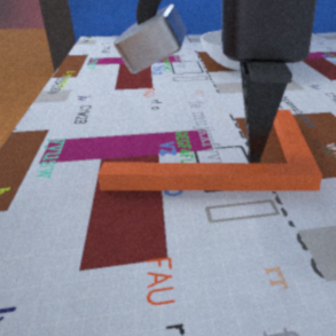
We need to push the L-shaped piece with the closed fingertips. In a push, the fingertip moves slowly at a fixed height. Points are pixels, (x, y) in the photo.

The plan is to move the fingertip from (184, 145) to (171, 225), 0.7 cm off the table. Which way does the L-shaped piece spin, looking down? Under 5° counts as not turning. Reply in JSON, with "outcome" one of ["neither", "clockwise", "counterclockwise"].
{"outcome": "counterclockwise"}
